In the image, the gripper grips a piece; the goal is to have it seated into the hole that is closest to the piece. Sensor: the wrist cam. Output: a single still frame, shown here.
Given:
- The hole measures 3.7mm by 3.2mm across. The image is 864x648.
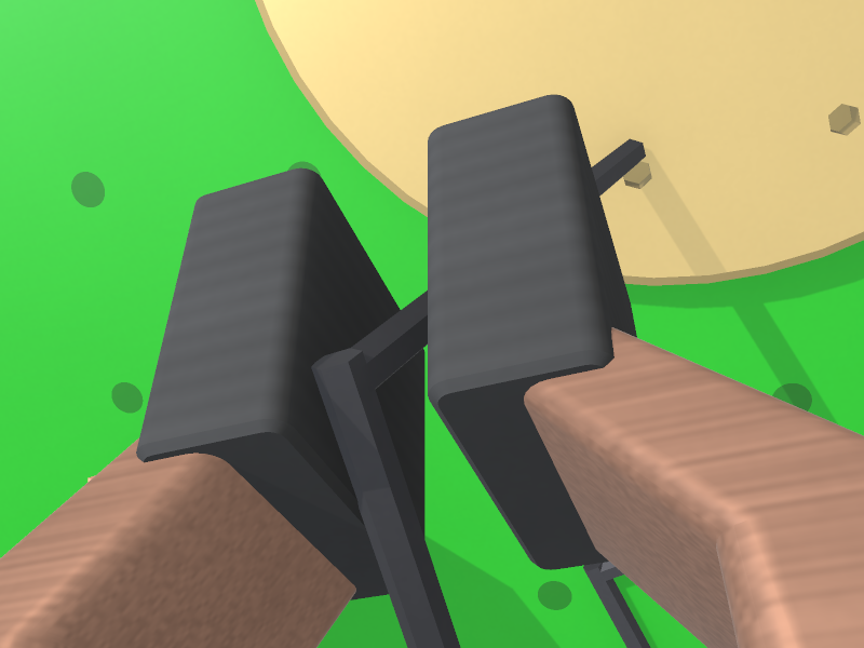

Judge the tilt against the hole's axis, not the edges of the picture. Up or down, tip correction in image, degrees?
Down 5°

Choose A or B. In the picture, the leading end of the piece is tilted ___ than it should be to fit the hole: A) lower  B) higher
B

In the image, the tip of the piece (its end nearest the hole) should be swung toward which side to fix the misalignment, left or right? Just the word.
left

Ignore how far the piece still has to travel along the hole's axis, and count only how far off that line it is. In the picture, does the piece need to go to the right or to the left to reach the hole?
It needs to go to the right.

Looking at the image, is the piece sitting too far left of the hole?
Yes

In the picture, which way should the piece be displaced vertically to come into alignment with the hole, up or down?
Down
